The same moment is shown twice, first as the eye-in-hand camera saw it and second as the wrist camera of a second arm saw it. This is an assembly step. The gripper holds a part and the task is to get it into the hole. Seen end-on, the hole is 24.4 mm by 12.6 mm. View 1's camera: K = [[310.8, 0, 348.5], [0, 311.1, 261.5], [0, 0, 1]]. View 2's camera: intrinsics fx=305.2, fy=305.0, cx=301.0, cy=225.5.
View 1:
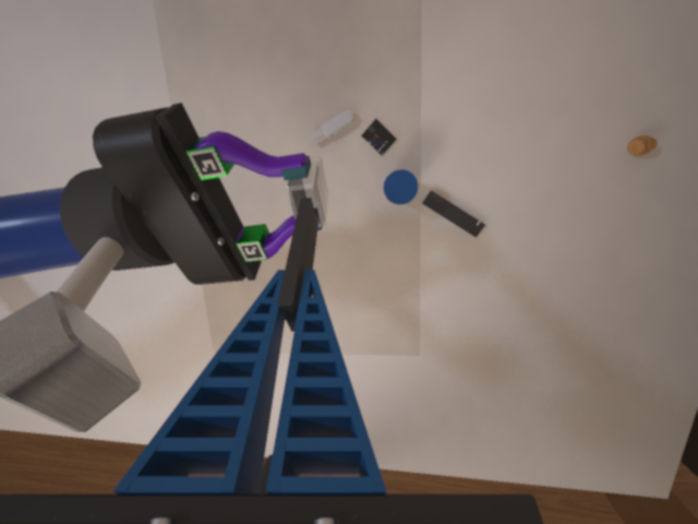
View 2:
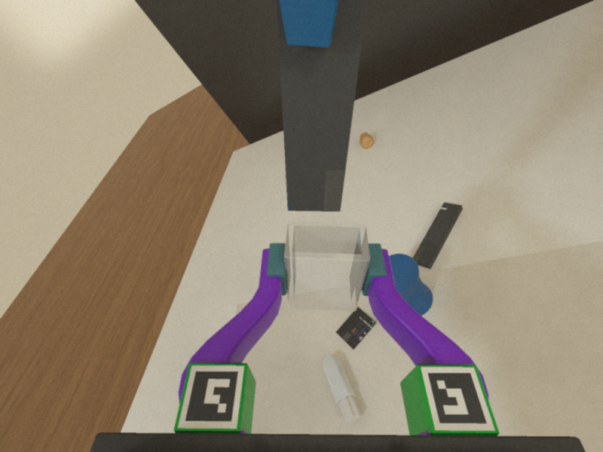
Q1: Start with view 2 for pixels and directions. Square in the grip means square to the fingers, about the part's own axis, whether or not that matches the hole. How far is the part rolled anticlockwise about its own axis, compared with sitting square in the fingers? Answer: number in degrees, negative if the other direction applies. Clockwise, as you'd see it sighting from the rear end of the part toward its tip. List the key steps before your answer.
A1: Across its tip, its midline runs from (290,206) to (337,207)
Square in the fingers, that would run from (290,204) to (337,209)
So it's rolled about 9° anticlockwise
So: 9
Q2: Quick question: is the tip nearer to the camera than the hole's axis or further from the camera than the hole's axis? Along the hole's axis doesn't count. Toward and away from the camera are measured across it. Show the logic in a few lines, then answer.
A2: View 2: tip at (313,207), hole at (326,239)
View 1: tip at (309,211), hole at (306,207)
Let g be the gap along the axis, d the offset away from view 2's camera, and s the offset to the right in view 2
s ≈ -5.3 mm
In view 2 it looks 10.5 mm out along the axis: 0.65 g + 0.76 d + 0.03 s = 10.5
In view 1 it looks 2.0 mm across the axis (right is positive): 0.94 d + 0.33 s = 2.0
Solving: g = 11.7 mm, d = 4.0 mm
So: Further
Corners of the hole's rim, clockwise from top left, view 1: (291,190), (312,188), (321,223), (301,225)
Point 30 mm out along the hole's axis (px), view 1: (300,239)
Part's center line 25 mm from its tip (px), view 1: (305,239)
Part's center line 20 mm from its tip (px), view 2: (315,157)
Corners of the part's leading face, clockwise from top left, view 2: (290,202), (336,203), (337,211), (290,211)
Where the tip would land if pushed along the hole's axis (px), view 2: (312,230)
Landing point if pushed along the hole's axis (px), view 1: (311,199)
